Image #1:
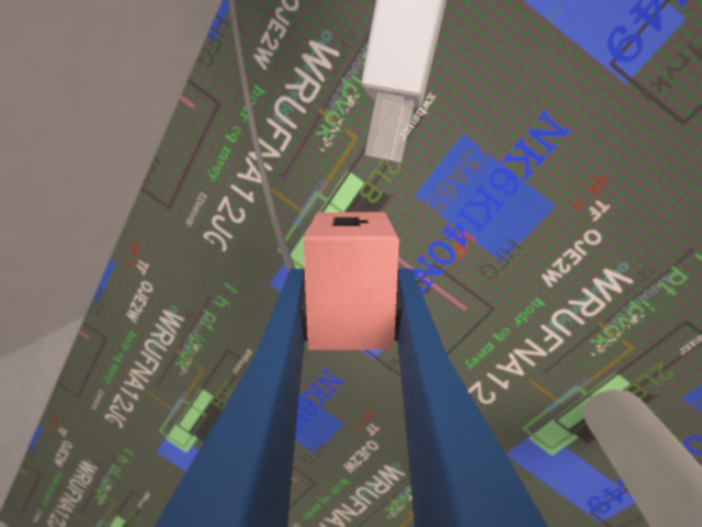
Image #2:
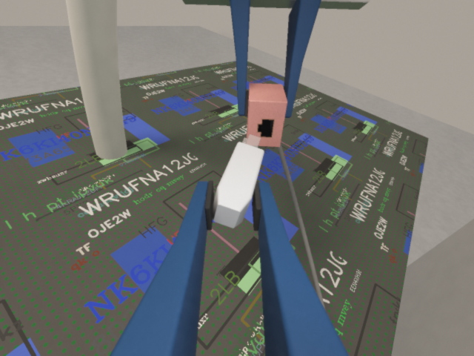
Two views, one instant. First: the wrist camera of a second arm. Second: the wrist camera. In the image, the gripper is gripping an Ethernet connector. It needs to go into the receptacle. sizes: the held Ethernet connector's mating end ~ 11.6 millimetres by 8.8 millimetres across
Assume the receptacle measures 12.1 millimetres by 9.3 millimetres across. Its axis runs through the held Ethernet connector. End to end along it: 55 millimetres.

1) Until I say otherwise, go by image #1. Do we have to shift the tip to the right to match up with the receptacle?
No
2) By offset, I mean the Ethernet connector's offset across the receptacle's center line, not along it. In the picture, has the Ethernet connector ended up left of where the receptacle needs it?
No
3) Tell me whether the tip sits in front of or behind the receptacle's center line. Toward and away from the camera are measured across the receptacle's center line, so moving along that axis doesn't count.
Behind
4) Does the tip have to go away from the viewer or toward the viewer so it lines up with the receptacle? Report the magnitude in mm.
Toward, 2 mm
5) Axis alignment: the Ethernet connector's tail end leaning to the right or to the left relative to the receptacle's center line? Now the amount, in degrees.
Right, 11°
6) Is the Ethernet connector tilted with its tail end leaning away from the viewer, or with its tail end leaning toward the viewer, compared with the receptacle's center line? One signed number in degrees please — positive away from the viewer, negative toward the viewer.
+1
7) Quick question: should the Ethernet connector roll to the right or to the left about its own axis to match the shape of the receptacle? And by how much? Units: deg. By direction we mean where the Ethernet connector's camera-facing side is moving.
Right, 12°
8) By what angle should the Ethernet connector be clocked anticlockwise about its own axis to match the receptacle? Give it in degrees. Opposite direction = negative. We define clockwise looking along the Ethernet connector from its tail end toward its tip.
+12
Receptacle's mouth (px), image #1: (346, 221)
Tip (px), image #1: (380, 158)
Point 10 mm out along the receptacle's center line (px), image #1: (346, 184)
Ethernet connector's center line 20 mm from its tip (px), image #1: (397, 75)
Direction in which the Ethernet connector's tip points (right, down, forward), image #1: [-0.19, 0.93, 0.31]
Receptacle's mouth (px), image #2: (267, 128)
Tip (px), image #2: (252, 144)
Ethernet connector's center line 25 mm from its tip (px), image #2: (242, 170)
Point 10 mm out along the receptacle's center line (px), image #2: (268, 136)
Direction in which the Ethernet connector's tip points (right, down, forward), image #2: [0.24, -0.63, 0.74]
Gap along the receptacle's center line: 17 mm
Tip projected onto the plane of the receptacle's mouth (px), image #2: (252, 129)
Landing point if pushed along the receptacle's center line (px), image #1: (378, 220)
